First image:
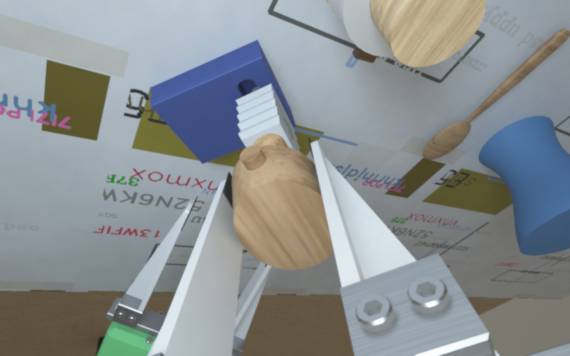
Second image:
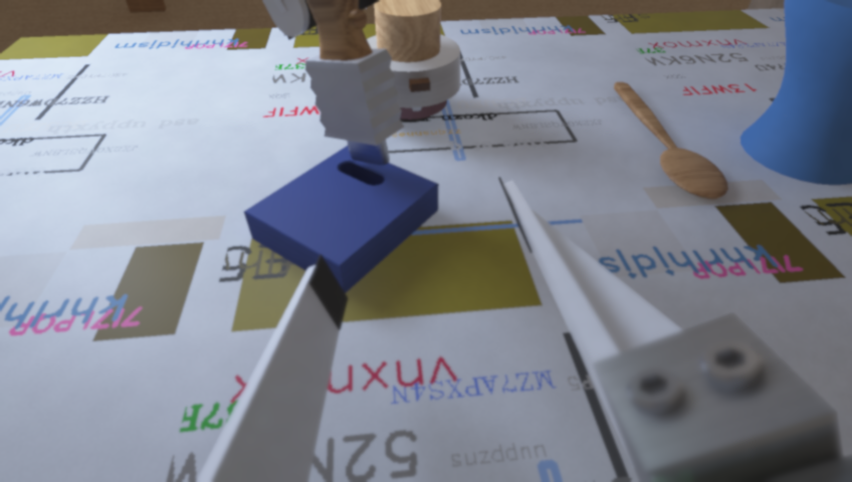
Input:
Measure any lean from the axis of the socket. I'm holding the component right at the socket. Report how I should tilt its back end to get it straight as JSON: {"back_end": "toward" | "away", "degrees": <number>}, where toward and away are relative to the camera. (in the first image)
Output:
{"back_end": "away", "degrees": 11}
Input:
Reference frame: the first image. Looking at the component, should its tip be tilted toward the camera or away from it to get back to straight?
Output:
toward
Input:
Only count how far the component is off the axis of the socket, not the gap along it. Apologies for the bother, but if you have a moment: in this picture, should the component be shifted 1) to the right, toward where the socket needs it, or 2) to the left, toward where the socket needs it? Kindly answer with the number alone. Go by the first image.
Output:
2
